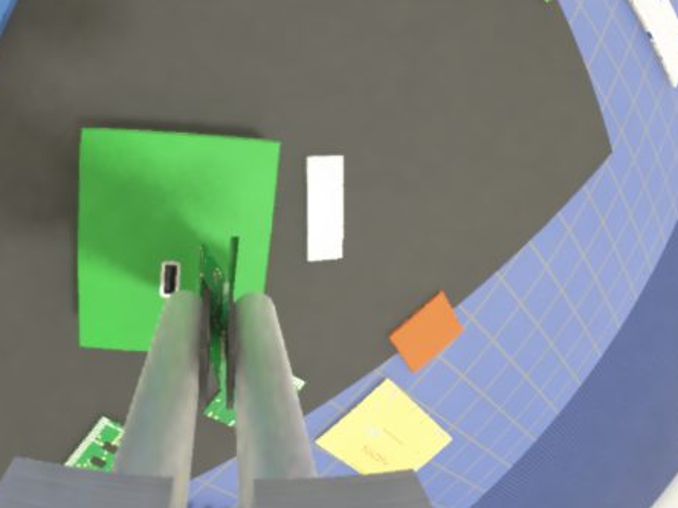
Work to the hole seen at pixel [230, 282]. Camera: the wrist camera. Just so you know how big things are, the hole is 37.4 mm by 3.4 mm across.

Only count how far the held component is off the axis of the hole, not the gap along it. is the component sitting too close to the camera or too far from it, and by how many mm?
too close to the camera, 3.6 mm
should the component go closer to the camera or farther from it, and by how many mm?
farther from the camera, 3.6 mm
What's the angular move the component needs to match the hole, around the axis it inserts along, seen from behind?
4 degrees clockwise
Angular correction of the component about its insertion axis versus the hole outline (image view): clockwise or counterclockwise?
clockwise
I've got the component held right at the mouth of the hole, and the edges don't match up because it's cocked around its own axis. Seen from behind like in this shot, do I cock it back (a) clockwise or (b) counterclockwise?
a
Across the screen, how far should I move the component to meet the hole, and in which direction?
11.4 mm to the right
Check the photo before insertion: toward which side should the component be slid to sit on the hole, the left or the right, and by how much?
The right, 11.4 mm
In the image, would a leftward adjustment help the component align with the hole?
No
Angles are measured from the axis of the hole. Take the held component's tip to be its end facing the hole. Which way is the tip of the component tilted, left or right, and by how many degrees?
Left, 6 degrees
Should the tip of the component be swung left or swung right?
It should be swung right.
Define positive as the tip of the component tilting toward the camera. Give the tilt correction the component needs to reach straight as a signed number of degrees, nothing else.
-2
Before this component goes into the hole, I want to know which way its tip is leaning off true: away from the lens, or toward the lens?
Toward the lens
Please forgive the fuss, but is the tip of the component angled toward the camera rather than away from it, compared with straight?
Yes
